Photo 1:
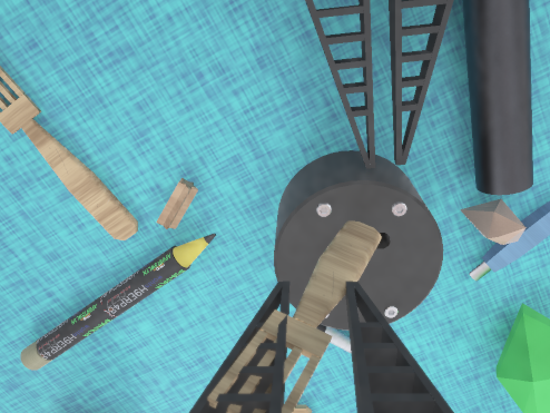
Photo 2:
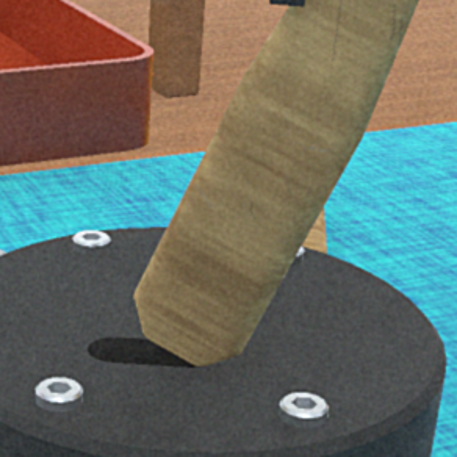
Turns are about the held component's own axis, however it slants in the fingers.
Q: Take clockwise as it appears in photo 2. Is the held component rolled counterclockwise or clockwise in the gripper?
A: Clockwise
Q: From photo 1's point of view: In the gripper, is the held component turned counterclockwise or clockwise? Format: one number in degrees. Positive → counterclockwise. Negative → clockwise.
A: -15
